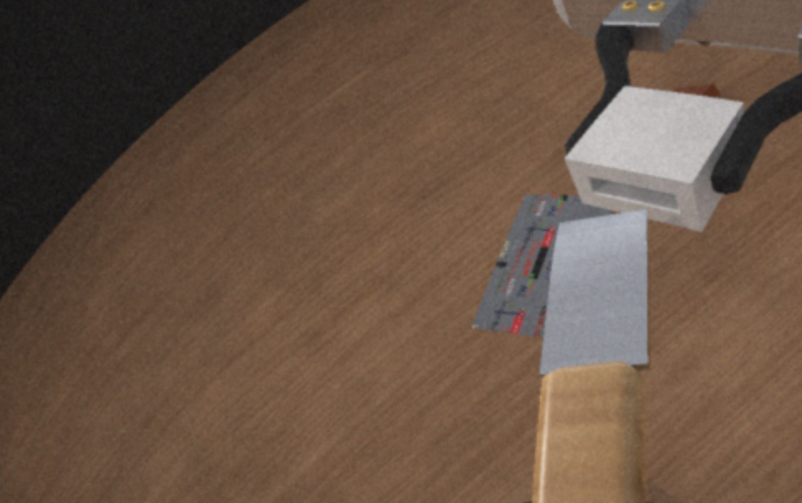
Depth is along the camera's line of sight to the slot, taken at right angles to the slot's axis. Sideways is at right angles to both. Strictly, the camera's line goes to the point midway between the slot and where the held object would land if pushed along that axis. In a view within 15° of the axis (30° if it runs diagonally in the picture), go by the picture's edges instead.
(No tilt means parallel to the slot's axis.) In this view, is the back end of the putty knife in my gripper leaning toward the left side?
No

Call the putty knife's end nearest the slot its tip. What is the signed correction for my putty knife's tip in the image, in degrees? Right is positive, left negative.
22°

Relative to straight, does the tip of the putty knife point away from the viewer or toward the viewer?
away

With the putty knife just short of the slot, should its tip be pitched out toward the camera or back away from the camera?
Out toward the camera

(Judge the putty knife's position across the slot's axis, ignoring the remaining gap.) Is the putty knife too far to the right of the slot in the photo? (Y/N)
N

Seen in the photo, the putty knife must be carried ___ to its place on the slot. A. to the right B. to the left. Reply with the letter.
A
